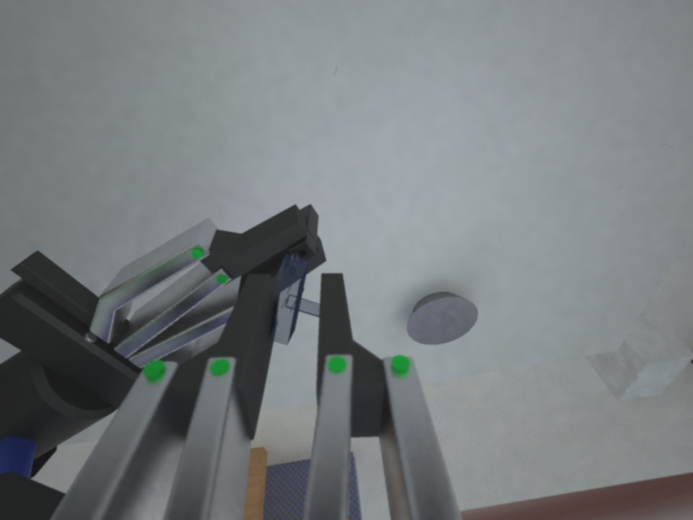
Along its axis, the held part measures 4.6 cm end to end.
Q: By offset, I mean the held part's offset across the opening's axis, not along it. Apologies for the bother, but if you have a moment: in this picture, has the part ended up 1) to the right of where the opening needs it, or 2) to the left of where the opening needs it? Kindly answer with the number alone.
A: 2

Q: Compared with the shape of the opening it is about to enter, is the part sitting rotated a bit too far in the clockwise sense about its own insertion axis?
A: No

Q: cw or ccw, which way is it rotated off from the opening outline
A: ccw
